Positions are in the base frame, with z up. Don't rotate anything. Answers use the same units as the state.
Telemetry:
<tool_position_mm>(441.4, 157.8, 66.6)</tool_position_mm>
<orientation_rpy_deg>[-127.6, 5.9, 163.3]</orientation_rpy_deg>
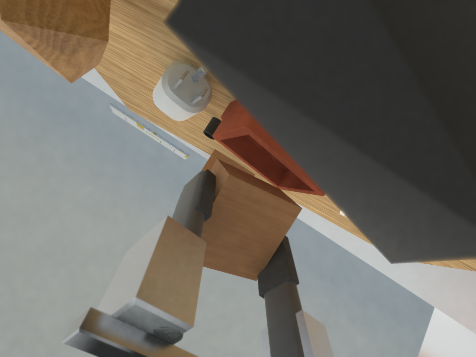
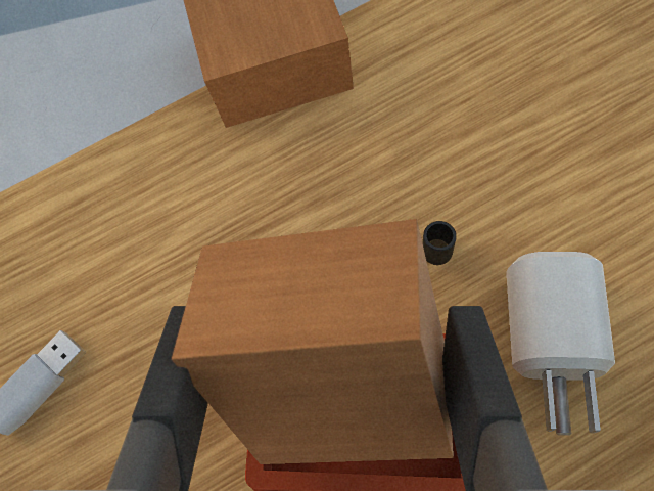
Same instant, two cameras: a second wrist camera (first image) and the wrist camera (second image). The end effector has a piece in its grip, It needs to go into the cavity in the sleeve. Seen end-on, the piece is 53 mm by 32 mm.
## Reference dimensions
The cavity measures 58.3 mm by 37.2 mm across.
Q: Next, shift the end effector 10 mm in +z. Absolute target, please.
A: (441.4, 157.8, 76.6)
